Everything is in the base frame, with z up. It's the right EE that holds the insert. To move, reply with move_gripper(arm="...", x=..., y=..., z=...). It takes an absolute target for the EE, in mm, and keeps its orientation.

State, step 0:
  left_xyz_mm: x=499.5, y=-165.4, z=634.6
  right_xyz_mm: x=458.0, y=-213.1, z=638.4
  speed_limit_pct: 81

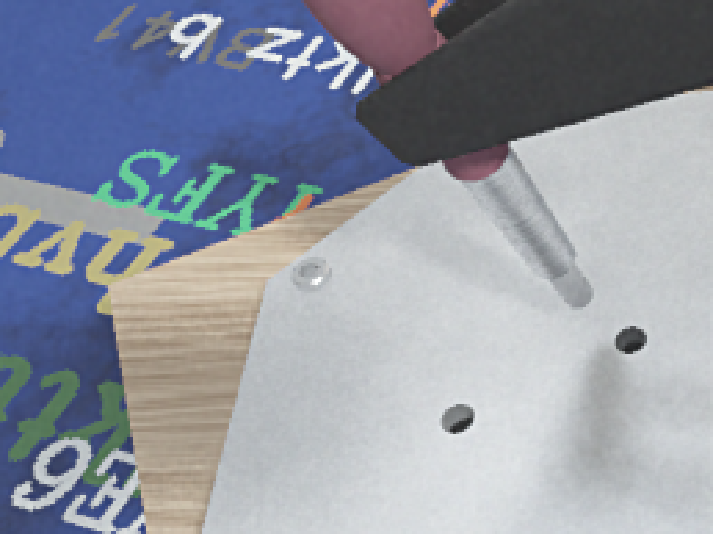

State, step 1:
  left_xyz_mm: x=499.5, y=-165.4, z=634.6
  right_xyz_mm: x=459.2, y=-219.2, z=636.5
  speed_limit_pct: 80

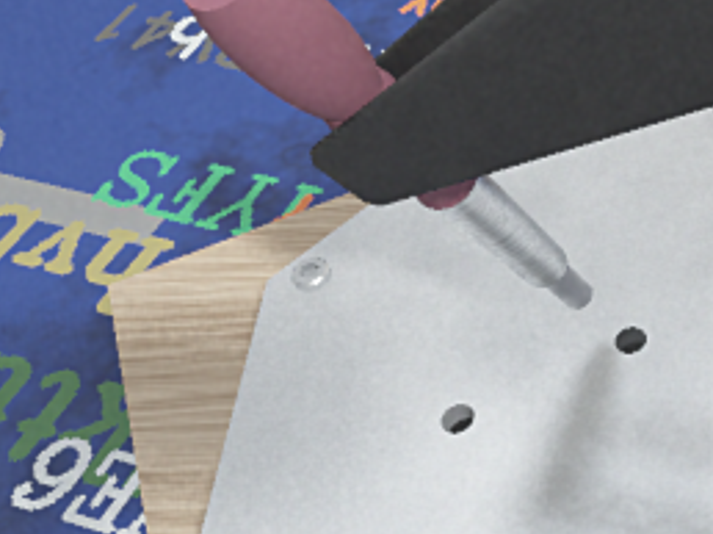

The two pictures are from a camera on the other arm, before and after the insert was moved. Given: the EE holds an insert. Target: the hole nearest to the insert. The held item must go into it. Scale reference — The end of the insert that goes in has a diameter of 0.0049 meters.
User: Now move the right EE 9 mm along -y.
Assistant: move_gripper(arm="right", x=459.2, y=-228.2, z=636.5)
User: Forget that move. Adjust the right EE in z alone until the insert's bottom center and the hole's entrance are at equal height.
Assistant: move_gripper(arm="right", x=459.2, y=-219.2, z=620.5)
